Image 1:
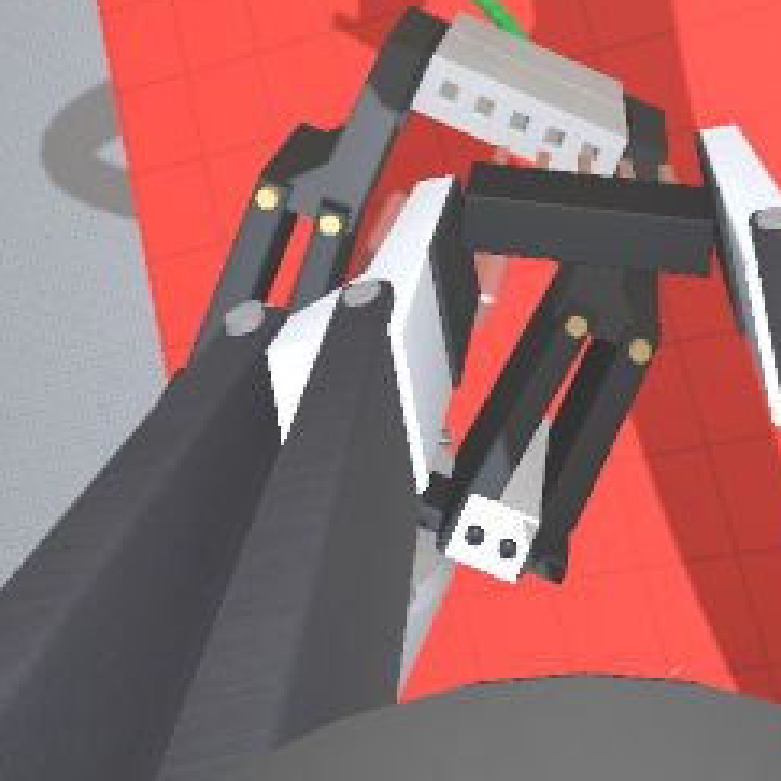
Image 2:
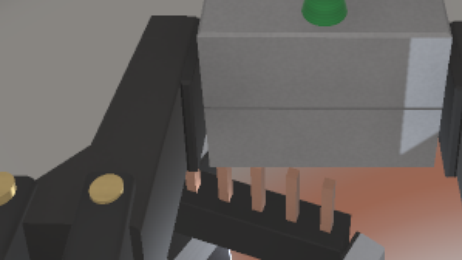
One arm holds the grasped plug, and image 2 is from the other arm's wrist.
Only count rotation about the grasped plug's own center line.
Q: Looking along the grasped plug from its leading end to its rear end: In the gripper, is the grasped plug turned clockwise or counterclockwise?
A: Counterclockwise

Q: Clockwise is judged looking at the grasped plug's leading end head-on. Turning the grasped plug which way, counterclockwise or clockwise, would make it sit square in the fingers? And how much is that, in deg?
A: 17° clockwise

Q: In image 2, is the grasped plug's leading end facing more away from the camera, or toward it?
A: Toward

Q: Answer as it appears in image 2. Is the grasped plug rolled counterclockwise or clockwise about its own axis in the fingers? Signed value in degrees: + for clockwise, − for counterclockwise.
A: -17
